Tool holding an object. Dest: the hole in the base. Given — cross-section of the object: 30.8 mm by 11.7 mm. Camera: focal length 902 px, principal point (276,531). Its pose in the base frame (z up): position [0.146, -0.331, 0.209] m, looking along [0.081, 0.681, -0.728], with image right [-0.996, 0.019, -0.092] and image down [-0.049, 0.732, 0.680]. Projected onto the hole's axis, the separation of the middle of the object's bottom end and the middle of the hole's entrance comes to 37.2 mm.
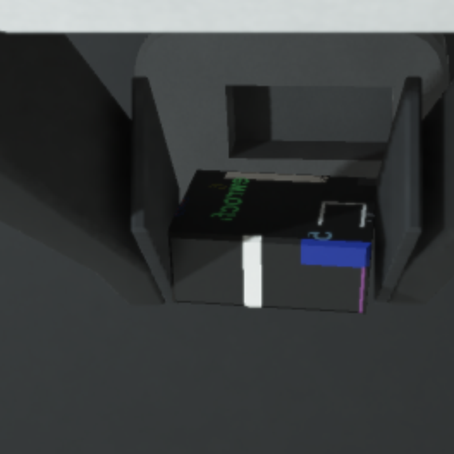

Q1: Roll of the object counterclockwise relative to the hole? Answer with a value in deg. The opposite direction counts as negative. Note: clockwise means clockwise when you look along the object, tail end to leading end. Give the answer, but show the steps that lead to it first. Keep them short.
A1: Across its leading end, its midline runs from (203,201) to (371,210)
Matched to the hole, that would run from (203,203) to (371,208)
So it's rolled about 1° clockwise
Final answer: -1
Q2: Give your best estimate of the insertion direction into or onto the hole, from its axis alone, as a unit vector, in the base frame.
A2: [0.00, 0.00, -1.00]
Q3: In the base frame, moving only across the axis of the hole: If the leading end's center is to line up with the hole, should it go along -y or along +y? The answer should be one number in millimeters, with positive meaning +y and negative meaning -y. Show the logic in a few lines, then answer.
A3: Move right ≈ 1.2 mm, along [-0.98, 0.20, 0.00]
Move to the far side ≈ -1.5 mm, along [0.20, 0.98, 0.00]
y: 1.2 × 0.2 + -1.5 × 0.98 = -1.2 mm
Final answer: -1.2
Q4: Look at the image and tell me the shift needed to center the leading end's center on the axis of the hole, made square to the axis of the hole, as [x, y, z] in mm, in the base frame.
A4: [-1.4, -1.2, 0.0]
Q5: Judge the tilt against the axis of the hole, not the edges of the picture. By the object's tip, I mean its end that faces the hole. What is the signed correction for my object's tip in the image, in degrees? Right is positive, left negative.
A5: -2°
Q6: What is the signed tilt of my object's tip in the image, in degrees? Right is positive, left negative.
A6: 2°
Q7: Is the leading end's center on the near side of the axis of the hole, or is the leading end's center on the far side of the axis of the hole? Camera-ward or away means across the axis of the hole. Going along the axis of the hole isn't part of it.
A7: far side
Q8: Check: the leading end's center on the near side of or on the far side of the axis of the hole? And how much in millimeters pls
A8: far side, 1.5 mm
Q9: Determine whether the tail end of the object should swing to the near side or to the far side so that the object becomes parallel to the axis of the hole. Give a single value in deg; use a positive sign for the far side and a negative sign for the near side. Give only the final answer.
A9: 0
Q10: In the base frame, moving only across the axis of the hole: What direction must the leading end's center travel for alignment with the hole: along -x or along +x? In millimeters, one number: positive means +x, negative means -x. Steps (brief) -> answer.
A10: Move right ≈ 1.2 mm, along [-0.98, 0.20, 0.00]
Move to the far side ≈ -1.5 mm, along [0.20, 0.98, 0.00]
x: 1.2 × -0.98 + -1.5 × 0.2 = -1.5 mm
Final answer: -1.5
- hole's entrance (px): (308,123)
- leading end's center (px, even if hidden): (286,205)
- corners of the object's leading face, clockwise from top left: (201,172), (373,180), (369,238), (204,230)
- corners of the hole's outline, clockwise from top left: (225,85), (394,86), (389,160), (229,158)
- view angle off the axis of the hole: 19 degrees
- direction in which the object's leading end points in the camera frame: [0.12, -0.67, 0.73]
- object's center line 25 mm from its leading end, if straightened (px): (272,273)
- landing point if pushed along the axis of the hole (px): (301,129)
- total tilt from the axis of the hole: 2 degrees
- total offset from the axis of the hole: 1.9 mm
